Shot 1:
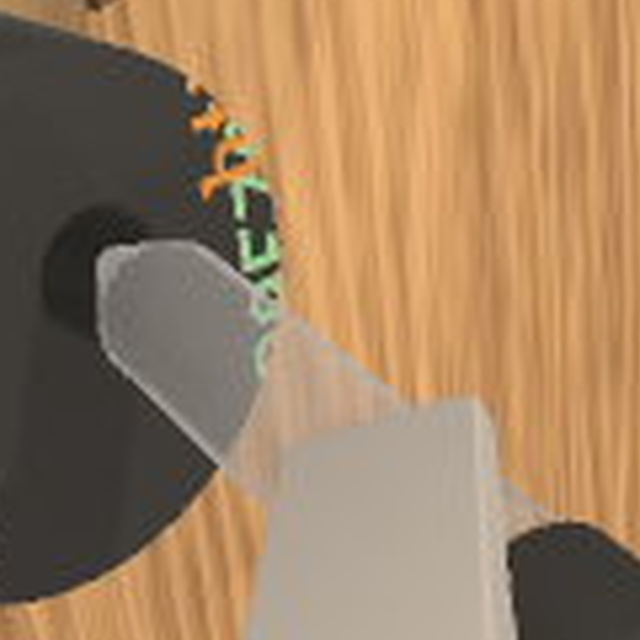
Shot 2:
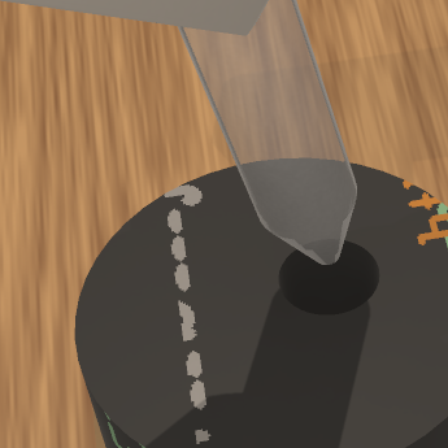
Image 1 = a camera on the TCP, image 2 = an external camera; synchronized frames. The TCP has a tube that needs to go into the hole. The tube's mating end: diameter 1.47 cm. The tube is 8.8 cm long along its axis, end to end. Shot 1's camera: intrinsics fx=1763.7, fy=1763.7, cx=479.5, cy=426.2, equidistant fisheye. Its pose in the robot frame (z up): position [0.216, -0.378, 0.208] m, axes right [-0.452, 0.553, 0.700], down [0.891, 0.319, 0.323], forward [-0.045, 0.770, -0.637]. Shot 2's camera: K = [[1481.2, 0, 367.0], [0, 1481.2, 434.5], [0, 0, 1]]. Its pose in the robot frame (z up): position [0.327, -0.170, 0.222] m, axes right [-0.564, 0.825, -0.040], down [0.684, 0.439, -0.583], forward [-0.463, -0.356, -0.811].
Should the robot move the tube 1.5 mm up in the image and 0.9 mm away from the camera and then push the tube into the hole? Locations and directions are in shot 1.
Not yet. That move goes the wrong way. Tilt the tube's back end 8.6 degrees up in the image and 6.0 degrees away from the camera, pivoting on its tip. Move the tube 1.5 mm down in the image and 0.9 mm away from the camera. Then slide it straight in.
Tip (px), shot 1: (112, 263)
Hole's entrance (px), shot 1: (99, 272)
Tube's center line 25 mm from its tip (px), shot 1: (219, 357)
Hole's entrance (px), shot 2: (329, 276)
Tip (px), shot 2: (328, 255)
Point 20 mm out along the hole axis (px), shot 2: (320, 179)
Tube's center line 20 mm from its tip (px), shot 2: (294, 166)
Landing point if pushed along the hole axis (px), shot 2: (329, 267)
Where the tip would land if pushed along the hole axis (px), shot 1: (99, 256)
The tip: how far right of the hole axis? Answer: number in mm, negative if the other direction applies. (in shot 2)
+0.1
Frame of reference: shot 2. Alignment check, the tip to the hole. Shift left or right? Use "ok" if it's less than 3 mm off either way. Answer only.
ok
